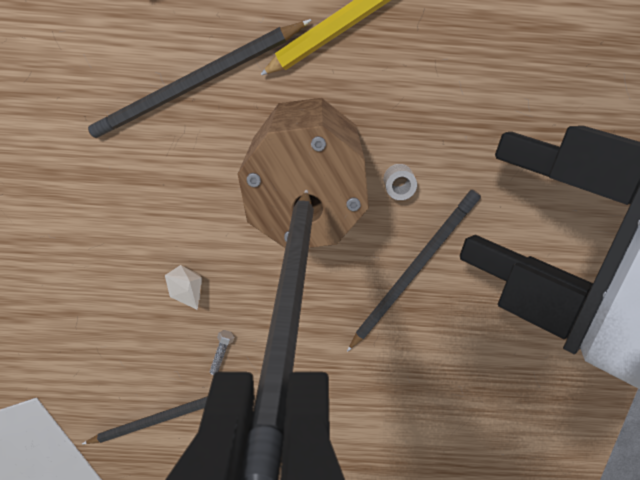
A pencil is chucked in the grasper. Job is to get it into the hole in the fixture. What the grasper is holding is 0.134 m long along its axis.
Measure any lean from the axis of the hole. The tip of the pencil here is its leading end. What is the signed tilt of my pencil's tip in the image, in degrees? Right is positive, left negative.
2°
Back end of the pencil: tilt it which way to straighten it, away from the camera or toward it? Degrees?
Toward the camera, 6°
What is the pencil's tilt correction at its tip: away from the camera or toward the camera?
The tip needs 6° away from the camera.
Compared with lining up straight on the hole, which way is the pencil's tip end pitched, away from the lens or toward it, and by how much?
Toward the lens, 6°
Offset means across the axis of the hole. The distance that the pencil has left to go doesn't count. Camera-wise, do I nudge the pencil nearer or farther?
farther
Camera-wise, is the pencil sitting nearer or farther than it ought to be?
nearer
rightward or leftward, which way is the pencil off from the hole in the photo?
leftward
